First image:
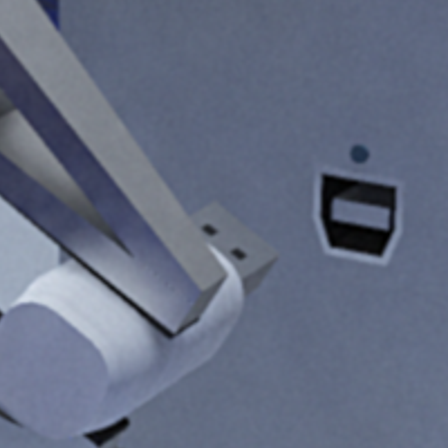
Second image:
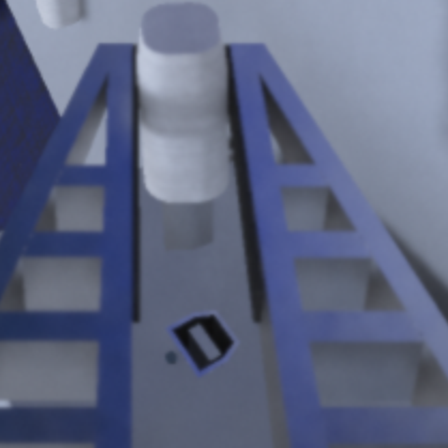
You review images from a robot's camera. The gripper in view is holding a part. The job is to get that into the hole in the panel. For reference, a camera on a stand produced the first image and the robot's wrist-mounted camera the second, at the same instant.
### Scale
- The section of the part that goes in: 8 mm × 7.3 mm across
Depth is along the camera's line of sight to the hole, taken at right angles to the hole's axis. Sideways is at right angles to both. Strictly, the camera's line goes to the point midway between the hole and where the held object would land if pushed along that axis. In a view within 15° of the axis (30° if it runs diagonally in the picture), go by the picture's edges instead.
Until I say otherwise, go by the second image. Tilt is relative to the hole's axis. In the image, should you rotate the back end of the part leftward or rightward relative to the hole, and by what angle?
Rightward, 3.6°
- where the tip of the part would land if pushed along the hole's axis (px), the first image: [361, 175]
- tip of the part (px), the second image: [188, 228]
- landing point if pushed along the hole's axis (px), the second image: [182, 350]

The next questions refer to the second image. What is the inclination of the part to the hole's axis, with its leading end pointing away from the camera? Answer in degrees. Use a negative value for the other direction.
-1.3
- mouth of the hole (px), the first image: [357, 216]

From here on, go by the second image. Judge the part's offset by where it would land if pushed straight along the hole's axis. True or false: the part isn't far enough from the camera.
True

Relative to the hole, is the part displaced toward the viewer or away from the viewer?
Toward the viewer
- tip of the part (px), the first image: [229, 255]

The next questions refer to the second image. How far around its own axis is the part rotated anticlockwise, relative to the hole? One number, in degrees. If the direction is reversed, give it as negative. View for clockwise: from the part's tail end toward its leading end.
-30.6

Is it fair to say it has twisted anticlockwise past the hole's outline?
No
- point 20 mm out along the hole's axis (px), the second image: [210, 259]
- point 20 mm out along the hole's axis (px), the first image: [270, 271]
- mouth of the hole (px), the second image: [205, 339]
